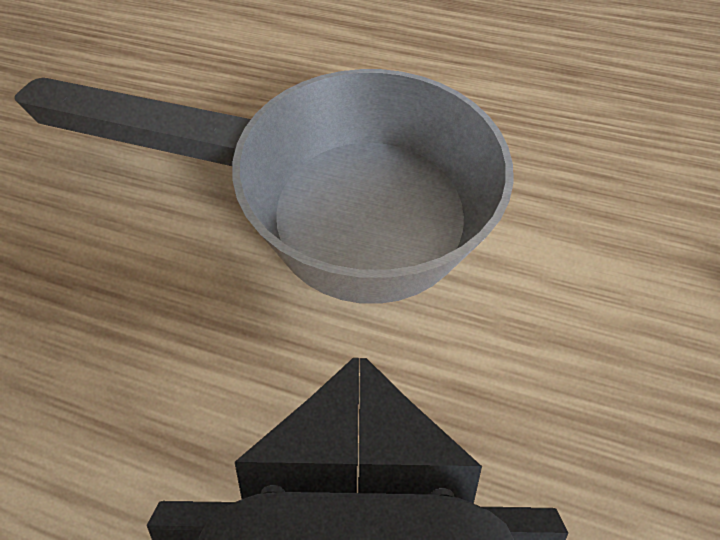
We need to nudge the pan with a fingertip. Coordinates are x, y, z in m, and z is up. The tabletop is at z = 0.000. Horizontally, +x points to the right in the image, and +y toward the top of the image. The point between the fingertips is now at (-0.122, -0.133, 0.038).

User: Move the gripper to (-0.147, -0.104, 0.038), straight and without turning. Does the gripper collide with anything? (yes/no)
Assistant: no

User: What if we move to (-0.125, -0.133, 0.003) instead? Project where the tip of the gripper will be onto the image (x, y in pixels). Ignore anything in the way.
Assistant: (353, 387)

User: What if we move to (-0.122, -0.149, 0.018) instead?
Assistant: (359, 424)

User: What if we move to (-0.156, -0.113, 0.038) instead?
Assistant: (272, 320)

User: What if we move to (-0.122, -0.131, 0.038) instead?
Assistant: (359, 367)
